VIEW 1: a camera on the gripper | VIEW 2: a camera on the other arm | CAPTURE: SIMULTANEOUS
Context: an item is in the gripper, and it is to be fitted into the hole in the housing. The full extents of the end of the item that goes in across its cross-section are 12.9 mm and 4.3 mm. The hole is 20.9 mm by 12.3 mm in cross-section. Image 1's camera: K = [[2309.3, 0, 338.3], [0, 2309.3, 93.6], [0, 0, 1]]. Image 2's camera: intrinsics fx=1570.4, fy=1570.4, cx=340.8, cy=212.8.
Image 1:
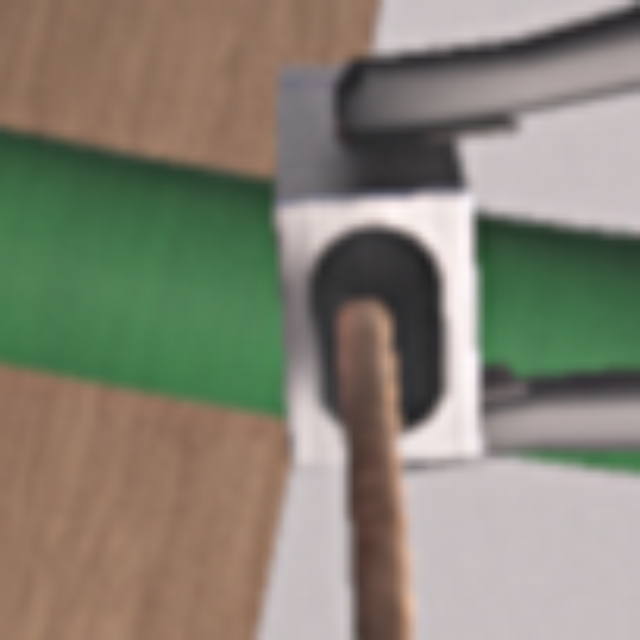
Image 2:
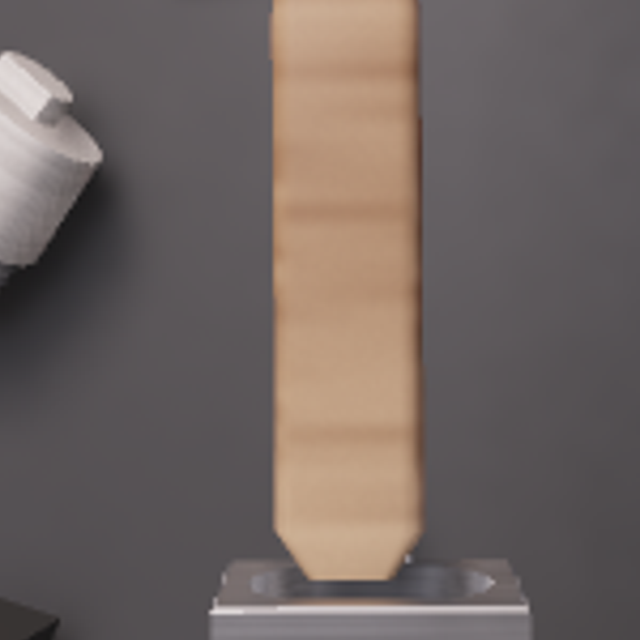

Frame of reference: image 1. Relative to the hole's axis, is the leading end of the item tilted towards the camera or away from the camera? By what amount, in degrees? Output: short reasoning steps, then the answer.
If it were straight, the item would be seen about 23° from end-on
It's seen about 23° from end-on
Its back end leans 23 - 23 = 0°
=> 0°
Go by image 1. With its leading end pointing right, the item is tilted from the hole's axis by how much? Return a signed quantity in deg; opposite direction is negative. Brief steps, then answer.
Leading end at (364, 351)
30 mm back along its center line: (374, 503)
If it were straight, that would be at (374, 503)
The difference has a component of 0.4 px left
At about 12.97 px/mm, that's 0.4 / 12.97 = 0.0 mm
Its back end leans asin(0.0 / 30) = 0° that way
=> 0
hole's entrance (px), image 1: (378, 333)
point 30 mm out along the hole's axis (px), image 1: (392, 482)
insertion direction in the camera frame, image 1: [-0.02, -0.28, 0.96]
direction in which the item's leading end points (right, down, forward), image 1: [-0.02, -0.28, 0.96]
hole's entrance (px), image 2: (369, 582)
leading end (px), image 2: (350, 576)
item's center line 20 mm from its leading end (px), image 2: (348, 346)
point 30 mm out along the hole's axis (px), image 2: (366, 232)
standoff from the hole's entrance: 0.2 mm
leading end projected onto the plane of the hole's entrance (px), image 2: (350, 578)
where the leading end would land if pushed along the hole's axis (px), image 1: (364, 351)
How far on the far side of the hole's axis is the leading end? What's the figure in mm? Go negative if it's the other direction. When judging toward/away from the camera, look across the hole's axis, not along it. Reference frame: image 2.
1.4
